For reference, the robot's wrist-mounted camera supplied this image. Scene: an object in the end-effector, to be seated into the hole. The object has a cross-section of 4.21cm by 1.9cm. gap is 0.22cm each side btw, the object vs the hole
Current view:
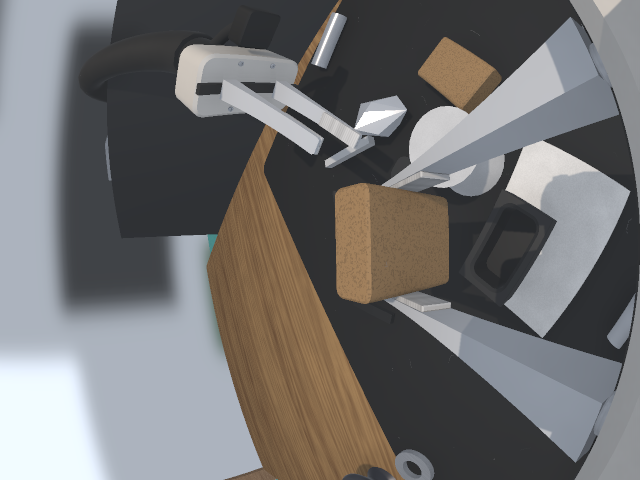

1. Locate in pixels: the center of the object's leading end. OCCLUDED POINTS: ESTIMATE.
[433, 240]
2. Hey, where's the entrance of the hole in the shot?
[503, 249]
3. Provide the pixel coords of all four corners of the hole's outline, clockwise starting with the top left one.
[505, 202], [539, 224], [498, 293], [469, 270]
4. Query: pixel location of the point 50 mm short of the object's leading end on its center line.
[360, 243]
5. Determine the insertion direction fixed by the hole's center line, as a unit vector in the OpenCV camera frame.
[0.81, -0.04, 0.58]
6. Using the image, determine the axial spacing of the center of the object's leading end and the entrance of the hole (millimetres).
39.8 mm
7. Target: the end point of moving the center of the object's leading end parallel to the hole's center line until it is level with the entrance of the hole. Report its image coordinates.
[465, 237]
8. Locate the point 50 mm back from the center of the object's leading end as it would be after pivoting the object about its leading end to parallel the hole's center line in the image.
[362, 246]
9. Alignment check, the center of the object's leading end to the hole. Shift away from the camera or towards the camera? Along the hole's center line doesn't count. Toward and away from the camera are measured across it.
towards
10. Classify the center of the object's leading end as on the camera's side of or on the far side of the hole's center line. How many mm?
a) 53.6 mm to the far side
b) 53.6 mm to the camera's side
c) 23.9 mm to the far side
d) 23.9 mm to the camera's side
c
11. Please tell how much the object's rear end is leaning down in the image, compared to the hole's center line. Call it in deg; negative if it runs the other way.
-1.7
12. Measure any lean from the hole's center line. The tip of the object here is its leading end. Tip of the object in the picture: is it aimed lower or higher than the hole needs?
lower
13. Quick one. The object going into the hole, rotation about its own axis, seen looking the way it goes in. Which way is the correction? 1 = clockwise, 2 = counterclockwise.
1
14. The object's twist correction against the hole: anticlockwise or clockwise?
The twist correction is clockwise.
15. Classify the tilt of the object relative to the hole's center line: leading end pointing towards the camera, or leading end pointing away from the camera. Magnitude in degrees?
towards, 1.4°
